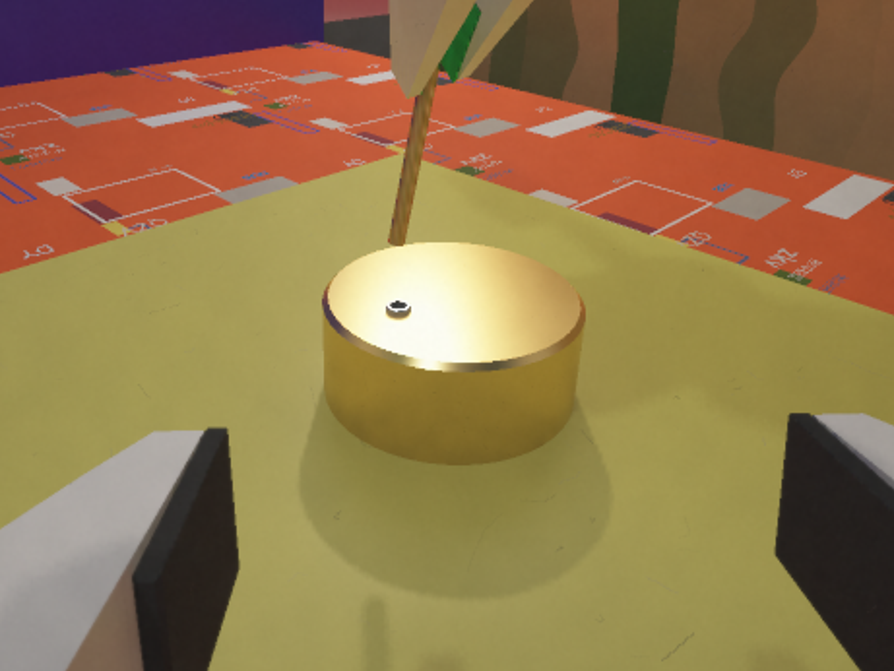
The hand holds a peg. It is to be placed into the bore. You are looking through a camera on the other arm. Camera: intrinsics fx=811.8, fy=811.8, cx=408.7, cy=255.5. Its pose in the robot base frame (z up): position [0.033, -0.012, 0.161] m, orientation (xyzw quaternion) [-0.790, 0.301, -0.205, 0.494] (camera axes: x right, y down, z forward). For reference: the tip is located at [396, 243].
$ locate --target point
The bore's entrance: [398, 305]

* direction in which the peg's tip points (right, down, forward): [-0.19, 0.92, 0.35]
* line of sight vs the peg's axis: 70°
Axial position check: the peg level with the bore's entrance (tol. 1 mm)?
no
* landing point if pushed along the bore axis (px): [394, 302]
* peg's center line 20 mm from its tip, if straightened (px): [397, 181]
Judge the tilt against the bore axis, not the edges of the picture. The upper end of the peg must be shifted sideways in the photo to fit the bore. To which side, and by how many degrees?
Left, 9°
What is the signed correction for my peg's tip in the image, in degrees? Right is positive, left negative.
9°
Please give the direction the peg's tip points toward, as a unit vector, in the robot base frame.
[-0.17, 0.05, -0.98]
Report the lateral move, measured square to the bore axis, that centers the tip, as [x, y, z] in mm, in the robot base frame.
[-0.2, -1.9, 0.0]
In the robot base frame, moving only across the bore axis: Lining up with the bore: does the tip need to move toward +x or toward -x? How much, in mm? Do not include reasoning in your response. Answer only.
0.2 mm -x
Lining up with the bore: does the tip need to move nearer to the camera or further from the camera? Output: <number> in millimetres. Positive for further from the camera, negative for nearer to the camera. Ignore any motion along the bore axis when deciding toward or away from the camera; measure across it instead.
-1.6
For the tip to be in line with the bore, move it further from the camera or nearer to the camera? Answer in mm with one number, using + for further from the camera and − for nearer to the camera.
-1.6
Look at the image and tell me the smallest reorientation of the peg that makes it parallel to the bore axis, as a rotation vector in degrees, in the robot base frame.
[-3, -10, 0]
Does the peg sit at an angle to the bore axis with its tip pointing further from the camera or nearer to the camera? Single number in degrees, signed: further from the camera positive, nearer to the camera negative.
-5
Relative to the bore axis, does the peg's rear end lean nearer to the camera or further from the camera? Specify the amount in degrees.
5° further
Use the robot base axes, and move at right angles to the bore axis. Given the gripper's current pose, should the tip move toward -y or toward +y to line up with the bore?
-y
